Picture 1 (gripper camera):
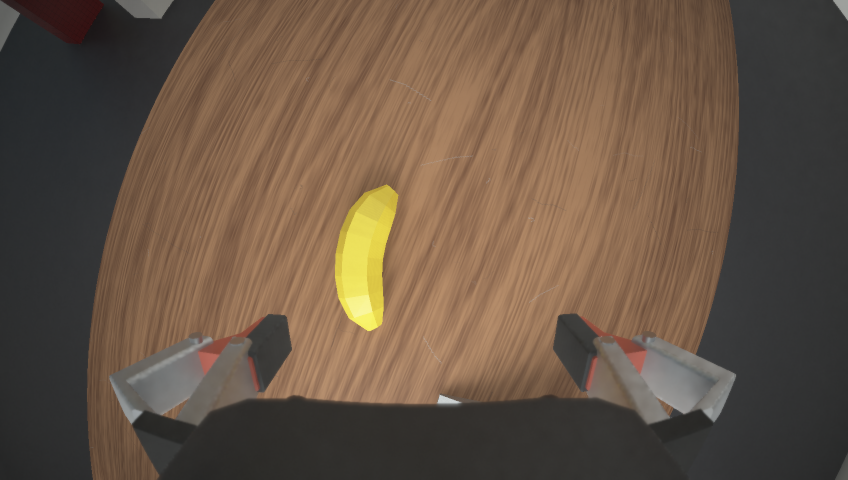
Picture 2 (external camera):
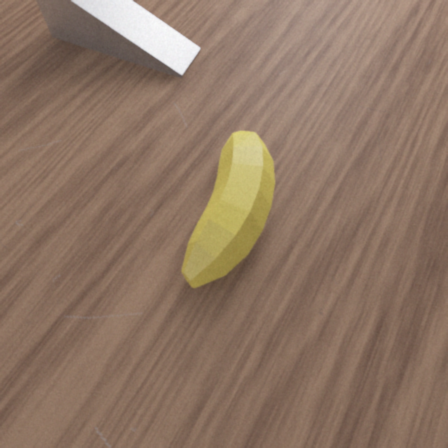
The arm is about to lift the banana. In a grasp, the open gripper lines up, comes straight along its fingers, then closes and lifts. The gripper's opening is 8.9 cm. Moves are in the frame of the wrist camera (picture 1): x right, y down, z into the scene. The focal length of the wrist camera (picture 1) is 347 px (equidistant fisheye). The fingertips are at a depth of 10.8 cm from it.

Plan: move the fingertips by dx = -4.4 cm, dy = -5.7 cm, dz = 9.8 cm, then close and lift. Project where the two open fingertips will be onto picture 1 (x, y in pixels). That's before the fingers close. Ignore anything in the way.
(283, 199) and (424, 196)

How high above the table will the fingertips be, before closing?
2.4 cm

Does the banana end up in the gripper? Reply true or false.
false
